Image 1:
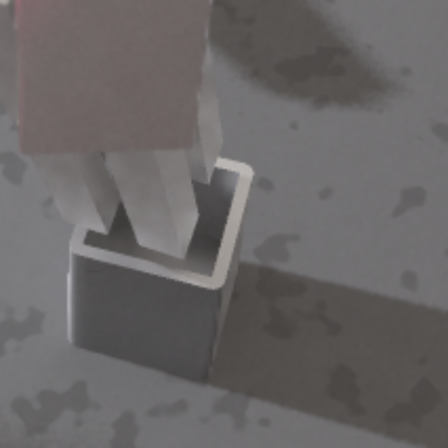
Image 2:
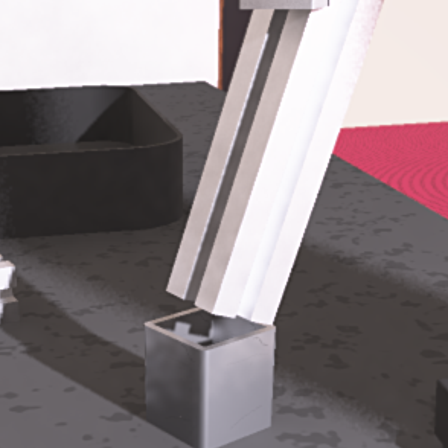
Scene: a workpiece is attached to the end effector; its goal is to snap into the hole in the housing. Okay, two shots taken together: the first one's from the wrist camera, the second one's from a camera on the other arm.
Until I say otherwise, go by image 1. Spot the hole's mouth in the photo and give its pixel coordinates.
(163, 207)

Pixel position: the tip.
(143, 181)

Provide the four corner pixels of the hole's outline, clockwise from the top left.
(117, 143), (240, 172), (212, 277), (82, 244)

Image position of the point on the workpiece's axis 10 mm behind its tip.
(137, 162)

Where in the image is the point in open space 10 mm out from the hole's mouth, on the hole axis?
(166, 170)

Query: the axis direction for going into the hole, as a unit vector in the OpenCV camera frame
[0.00, 0.68, 0.73]

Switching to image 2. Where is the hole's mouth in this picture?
(209, 325)

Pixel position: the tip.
(218, 307)

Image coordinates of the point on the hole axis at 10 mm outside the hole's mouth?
(209, 288)

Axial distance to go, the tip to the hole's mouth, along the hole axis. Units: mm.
5.8 mm

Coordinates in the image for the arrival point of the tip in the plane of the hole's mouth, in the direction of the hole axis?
(218, 329)

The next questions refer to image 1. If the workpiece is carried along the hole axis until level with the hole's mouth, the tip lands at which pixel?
(142, 202)

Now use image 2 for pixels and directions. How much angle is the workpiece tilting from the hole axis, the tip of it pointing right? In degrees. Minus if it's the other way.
-17

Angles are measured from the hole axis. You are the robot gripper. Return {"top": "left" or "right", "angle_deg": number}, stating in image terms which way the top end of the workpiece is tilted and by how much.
{"top": "right", "angle_deg": 17}

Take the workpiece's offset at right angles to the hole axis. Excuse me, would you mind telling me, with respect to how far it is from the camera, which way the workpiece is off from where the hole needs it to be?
Too near the camera

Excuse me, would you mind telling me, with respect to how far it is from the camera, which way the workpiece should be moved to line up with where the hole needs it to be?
Farther from the camera

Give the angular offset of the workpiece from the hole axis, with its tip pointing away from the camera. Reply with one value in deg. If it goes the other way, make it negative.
-12

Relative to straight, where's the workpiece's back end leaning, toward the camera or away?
It's leaning away from the camera.

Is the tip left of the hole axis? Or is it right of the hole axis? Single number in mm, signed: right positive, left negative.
2.3

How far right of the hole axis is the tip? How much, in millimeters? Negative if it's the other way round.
2.3

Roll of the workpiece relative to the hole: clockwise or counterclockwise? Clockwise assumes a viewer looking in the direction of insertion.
Clockwise

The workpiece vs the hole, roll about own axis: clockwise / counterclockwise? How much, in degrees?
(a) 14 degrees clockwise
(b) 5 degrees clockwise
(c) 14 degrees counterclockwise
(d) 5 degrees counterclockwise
b

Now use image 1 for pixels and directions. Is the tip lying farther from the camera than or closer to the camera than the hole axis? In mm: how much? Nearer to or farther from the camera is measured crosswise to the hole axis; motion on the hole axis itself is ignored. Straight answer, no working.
0.6 mm farther

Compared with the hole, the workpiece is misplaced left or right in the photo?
Left

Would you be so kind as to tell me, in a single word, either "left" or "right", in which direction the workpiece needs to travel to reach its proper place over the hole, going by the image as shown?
right
